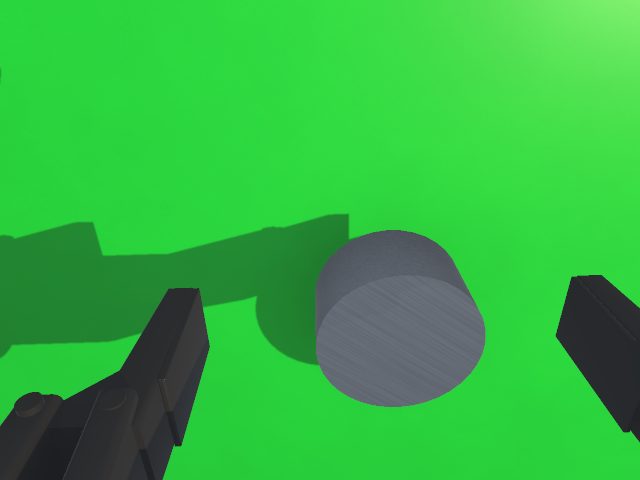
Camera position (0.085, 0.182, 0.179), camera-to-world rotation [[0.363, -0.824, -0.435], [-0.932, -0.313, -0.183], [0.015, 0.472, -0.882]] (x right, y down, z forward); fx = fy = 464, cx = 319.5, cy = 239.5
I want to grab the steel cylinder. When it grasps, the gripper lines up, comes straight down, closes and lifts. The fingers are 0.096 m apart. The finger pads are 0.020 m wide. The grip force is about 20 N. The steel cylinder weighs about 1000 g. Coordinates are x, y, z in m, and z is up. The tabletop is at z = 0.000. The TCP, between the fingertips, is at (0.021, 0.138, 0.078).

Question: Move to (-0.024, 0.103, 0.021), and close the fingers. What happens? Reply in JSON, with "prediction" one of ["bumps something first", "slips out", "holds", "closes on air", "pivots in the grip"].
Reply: {"prediction": "holds"}

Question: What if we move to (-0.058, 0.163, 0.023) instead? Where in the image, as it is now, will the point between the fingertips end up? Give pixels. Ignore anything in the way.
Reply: (236, 355)

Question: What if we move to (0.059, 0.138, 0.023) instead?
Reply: (407, 130)

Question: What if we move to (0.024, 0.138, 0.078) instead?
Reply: (388, 304)

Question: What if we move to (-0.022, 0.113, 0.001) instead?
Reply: (369, 296)

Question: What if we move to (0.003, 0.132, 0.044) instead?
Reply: (362, 297)

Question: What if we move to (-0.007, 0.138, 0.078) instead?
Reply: (343, 384)
